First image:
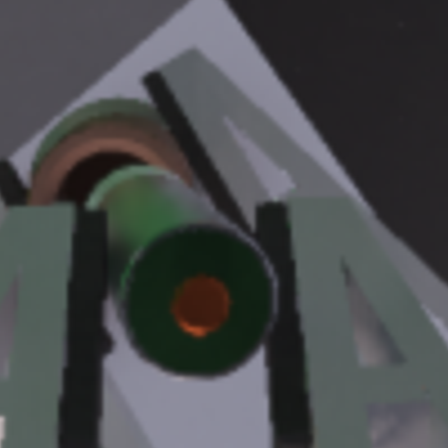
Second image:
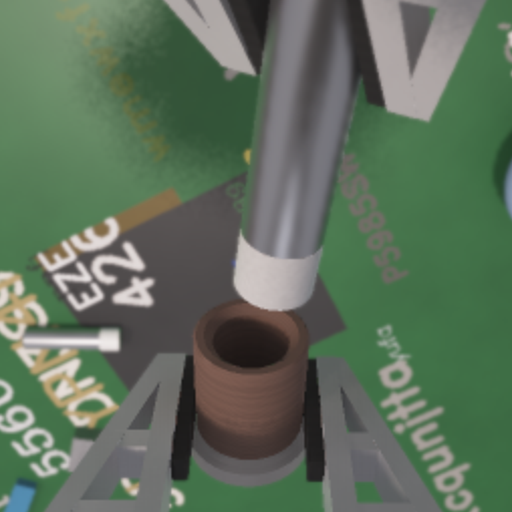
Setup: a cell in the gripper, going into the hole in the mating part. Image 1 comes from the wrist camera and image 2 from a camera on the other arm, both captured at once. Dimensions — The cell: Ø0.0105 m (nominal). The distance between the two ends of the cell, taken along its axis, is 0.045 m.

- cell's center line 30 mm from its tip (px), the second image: (310, 76)
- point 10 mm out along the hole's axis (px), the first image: (106, 219)
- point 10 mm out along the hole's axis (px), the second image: (253, 279)
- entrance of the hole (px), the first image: (110, 207)
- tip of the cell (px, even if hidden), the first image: (141, 222)
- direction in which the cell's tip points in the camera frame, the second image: [-0.14, 0.75, 0.65]

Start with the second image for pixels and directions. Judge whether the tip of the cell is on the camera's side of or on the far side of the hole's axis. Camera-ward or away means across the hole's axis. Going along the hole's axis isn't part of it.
camera's side
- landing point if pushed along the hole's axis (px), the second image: (270, 343)
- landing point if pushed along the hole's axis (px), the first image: (143, 209)
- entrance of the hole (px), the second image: (251, 334)
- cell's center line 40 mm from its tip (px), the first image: (192, 292)
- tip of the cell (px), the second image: (273, 284)

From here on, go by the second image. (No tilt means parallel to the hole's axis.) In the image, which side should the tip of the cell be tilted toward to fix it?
Right

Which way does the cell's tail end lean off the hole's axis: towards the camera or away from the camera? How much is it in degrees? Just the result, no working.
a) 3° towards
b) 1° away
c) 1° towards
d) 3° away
a

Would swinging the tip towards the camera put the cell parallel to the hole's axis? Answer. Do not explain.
yes

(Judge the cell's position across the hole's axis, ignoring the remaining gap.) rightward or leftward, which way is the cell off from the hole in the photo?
rightward

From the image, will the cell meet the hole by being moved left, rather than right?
Yes
